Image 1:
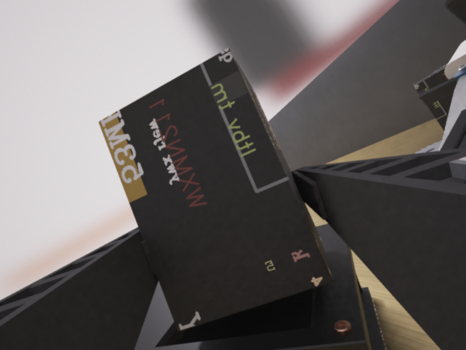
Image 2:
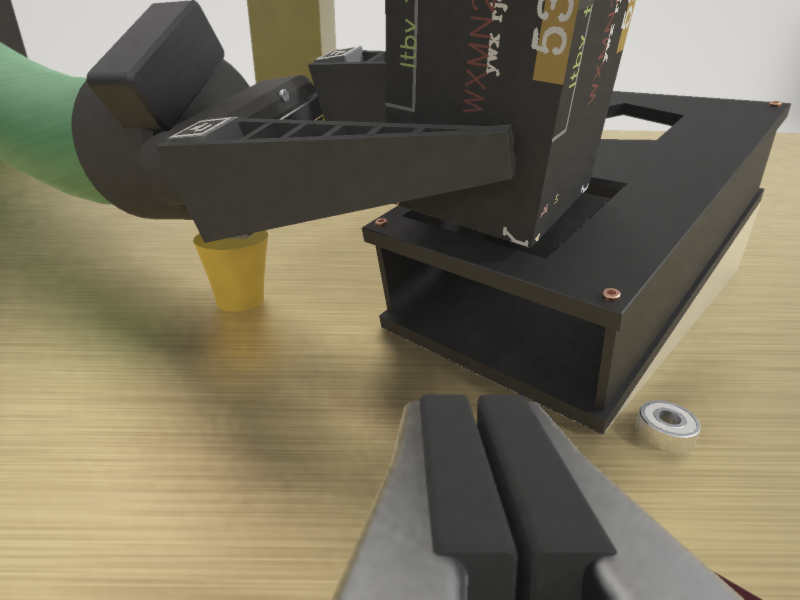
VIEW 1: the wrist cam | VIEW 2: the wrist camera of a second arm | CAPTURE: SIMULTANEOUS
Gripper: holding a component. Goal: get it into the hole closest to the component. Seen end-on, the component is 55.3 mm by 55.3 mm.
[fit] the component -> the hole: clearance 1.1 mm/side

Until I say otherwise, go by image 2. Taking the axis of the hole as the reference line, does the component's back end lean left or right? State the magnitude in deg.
Right, 8.3 deg
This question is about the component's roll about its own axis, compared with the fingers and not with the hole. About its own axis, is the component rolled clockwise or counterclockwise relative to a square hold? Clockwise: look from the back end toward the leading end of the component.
Clockwise
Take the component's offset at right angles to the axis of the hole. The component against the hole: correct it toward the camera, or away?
away
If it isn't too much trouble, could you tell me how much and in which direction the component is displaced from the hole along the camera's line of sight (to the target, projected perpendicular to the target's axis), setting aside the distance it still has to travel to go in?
6.0 mm toward the camera
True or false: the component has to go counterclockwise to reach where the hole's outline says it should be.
False.
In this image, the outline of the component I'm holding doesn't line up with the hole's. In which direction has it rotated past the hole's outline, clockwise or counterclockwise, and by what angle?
Counterclockwise, 7.3°.
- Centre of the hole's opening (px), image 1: (248, 289)
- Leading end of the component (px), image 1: (262, 278)
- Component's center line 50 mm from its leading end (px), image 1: (216, 168)
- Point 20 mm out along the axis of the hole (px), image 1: (232, 247)
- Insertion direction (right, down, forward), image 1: [0.36, 0.93, 0.04]
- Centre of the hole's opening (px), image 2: (513, 200)
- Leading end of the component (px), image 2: (490, 194)
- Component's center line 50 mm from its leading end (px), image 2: (509, 46)
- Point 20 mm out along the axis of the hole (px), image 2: (513, 148)
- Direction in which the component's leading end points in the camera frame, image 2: [-0.01, 0.80, 0.61]
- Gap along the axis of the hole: 0.0055 m
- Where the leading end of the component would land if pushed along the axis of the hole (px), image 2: (490, 208)
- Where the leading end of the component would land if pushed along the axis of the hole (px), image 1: (266, 290)
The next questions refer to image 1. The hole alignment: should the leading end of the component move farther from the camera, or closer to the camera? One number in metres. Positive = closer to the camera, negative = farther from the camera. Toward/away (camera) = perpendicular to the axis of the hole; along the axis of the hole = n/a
-0.0075
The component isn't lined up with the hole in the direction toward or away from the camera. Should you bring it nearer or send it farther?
Farther
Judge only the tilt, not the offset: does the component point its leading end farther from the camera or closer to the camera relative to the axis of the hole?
Closer
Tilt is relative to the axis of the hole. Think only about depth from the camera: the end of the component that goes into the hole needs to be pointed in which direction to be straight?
Away from the camera
